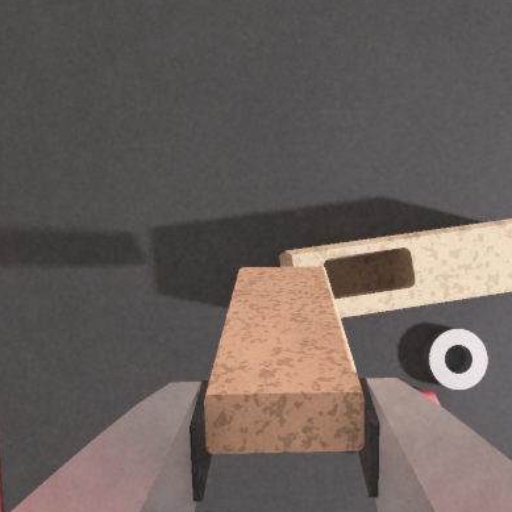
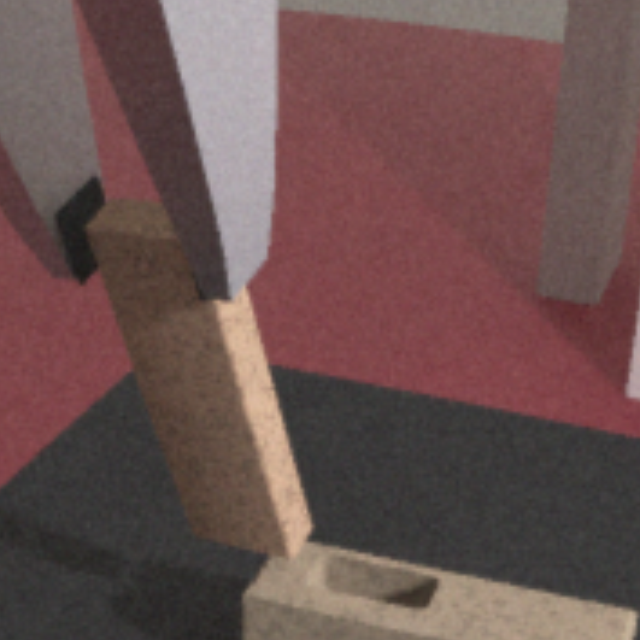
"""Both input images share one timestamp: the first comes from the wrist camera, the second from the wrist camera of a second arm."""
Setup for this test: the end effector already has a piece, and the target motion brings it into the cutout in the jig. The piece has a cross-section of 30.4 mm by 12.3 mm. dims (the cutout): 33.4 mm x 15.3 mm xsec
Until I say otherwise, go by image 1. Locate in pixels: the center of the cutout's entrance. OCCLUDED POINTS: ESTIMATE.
(369, 273)
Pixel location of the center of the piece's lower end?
(282, 283)
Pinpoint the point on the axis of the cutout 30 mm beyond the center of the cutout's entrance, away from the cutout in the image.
(390, 270)
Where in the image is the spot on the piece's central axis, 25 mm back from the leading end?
(282, 305)
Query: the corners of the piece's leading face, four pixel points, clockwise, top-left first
(238, 267), (325, 266), (325, 299), (239, 301)
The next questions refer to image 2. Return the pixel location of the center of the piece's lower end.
(252, 530)
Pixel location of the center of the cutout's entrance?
(371, 580)
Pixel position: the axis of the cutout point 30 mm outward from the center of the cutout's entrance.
(375, 481)
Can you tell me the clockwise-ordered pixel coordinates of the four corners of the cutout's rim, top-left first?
(320, 551), (442, 578), (426, 611), (300, 583)
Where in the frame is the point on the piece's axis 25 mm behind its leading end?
(229, 462)
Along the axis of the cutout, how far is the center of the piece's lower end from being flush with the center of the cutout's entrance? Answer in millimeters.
7.0 mm
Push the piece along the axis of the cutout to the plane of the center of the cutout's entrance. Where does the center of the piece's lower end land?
(252, 552)
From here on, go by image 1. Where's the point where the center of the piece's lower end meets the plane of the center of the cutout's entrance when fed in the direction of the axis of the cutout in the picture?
(280, 283)
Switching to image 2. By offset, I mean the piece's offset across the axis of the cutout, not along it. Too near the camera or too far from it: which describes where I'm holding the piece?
Too far from it.
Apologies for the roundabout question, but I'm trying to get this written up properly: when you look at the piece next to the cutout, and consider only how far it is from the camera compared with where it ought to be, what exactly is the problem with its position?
It's too far from the camera
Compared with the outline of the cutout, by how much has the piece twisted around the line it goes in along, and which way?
Clockwise, 7°.
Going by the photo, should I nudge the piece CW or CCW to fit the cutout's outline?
Nudge it 7° CCW.
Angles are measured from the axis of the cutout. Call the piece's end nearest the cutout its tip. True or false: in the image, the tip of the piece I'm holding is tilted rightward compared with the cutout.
True
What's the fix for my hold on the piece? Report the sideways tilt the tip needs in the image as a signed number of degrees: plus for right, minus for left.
-11°
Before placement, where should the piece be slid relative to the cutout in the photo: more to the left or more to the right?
It should be slid more to the right.
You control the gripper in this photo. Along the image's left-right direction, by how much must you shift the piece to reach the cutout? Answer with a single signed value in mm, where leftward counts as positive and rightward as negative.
-31.0 mm
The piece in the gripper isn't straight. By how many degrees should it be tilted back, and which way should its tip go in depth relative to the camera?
13°, tip toward the camera
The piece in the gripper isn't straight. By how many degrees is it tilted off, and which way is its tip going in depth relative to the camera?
13°, tip away from the camera
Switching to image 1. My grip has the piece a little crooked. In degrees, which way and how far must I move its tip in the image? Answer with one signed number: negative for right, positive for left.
4°
